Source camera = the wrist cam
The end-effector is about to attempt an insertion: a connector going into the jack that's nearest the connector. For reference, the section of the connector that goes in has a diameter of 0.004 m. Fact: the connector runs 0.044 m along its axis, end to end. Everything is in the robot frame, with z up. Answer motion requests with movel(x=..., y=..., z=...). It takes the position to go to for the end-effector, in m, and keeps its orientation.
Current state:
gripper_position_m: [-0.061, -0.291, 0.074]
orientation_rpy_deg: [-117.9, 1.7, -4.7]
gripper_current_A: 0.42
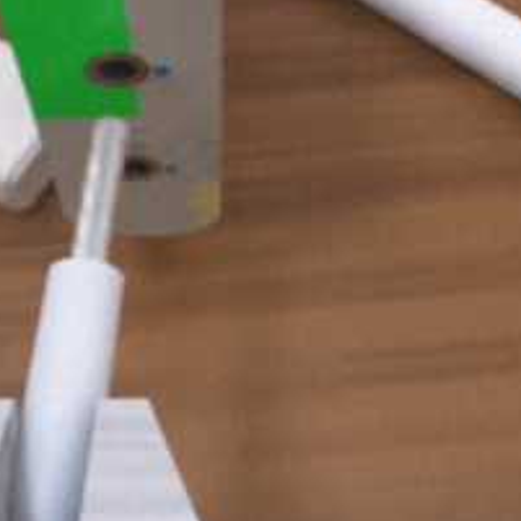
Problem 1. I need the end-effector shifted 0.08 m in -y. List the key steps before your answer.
Now at [-0.061, -0.291, 0.074]
Move by [0.000, -0.080, 0.000]
x: -0.061 + 0.000 = -0.061
y: -0.291 - 0.080 = -0.371
z: 0.074 + 0.000 = 0.074
Answer: movel(x=-0.061, y=-0.371, z=0.074)
